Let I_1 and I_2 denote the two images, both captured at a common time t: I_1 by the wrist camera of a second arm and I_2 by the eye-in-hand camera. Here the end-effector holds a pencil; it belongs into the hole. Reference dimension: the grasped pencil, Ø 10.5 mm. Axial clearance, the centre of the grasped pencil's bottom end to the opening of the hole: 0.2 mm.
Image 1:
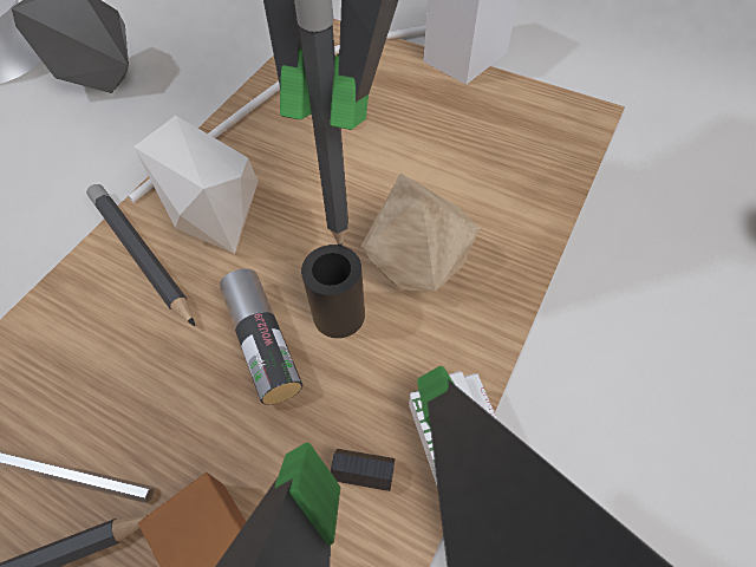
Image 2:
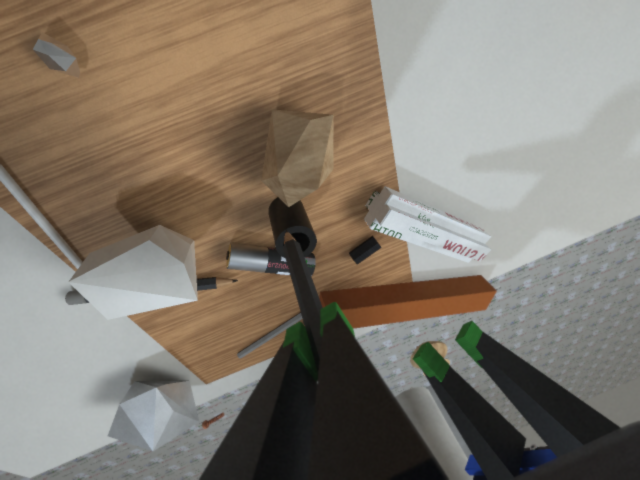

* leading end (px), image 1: (340, 246)
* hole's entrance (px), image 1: (331, 268)
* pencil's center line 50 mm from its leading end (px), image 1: (332, 173)
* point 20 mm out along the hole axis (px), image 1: (327, 243)
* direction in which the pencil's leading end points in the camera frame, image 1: [0.00, 0.52, 0.85]
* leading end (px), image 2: (286, 230)
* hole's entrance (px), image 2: (296, 243)
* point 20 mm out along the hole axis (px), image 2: (302, 262)
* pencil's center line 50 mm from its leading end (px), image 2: (302, 282)
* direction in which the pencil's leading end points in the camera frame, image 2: [-0.26, -0.56, 0.78]
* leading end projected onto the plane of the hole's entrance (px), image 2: (286, 230)
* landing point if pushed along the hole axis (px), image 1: (340, 246)
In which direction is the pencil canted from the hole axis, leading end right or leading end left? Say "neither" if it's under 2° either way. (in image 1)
neither
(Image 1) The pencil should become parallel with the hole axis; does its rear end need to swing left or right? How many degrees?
left, 1°
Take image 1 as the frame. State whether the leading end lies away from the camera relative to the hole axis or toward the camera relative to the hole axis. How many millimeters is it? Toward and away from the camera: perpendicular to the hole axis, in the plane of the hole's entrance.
away, 12 mm
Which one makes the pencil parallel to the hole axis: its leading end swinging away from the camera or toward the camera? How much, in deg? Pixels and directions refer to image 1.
toward, 1°
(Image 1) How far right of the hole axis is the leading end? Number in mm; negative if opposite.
6
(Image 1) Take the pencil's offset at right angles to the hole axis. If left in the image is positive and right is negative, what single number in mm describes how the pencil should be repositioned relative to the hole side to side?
+6 mm
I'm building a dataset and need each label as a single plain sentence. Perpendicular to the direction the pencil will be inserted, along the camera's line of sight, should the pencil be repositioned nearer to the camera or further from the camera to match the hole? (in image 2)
It should be repositioned further from the camera.
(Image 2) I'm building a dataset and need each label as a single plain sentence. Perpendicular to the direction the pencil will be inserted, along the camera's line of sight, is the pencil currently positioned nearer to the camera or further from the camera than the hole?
It is positioned nearer to the camera.
